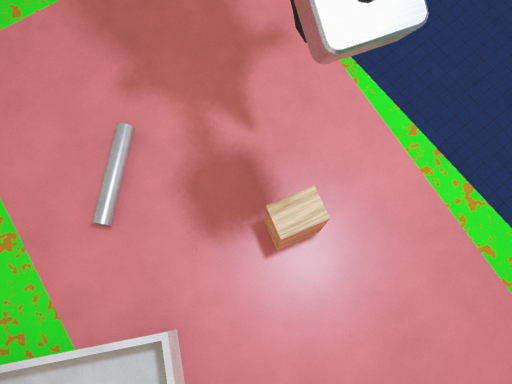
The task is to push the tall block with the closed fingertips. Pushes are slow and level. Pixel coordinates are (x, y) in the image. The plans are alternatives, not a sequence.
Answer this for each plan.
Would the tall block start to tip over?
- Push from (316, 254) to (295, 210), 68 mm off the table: Yes.
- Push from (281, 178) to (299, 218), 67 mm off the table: Yes.
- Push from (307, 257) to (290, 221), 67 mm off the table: Yes.
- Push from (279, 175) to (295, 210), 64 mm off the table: Yes.
